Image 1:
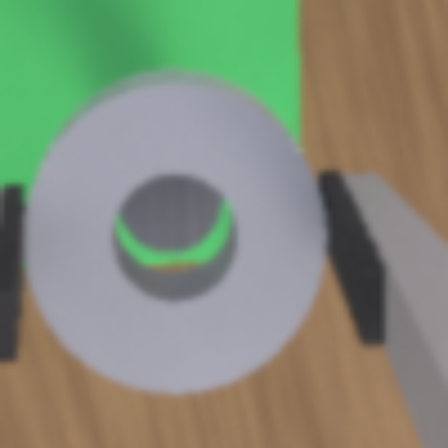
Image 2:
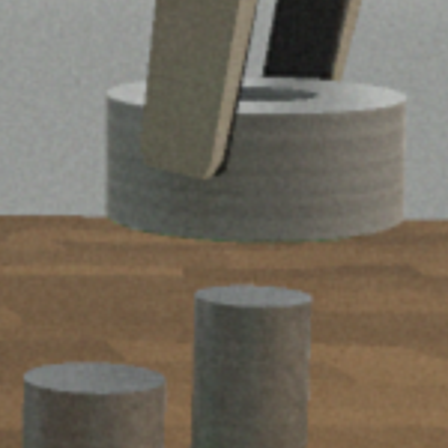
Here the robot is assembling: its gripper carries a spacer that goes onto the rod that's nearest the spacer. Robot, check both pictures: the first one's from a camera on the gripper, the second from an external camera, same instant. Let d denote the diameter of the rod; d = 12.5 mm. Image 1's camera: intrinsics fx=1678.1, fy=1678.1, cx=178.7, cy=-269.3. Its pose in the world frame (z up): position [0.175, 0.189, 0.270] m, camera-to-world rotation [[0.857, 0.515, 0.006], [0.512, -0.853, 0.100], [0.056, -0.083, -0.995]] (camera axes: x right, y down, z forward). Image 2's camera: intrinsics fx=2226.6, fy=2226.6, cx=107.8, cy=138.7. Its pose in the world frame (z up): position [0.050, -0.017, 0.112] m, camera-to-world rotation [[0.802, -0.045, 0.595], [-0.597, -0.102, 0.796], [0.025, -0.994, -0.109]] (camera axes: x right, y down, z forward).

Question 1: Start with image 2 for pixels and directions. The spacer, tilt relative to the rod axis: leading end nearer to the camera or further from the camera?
further
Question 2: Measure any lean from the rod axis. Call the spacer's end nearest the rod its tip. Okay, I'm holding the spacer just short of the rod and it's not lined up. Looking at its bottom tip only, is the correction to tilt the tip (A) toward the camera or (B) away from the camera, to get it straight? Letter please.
A
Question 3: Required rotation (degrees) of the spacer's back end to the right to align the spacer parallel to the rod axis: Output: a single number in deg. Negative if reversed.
1
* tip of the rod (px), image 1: [170, 199]
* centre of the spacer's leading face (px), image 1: [173, 212]
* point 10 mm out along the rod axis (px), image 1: [174, 217]
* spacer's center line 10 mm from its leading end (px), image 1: [174, 231]
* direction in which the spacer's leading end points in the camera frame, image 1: [-0.02, 0.09, 1.00]
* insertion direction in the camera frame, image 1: [-0.06, 0.08, 1.00]
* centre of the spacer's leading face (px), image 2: [253, 215]
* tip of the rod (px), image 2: [253, 295]
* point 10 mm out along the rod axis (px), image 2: [256, 203]
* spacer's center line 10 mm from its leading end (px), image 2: [255, 122]
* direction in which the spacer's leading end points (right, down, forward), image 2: [-0.01, 0.99, 0.14]
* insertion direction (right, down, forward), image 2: [-0.02, 0.99, 0.11]
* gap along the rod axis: 8.6 mm
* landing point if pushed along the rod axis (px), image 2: [251, 295]
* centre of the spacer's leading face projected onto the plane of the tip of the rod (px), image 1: [169, 197]
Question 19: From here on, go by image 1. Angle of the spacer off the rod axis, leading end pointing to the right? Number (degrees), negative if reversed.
2
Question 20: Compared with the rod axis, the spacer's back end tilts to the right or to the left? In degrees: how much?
2 degrees left
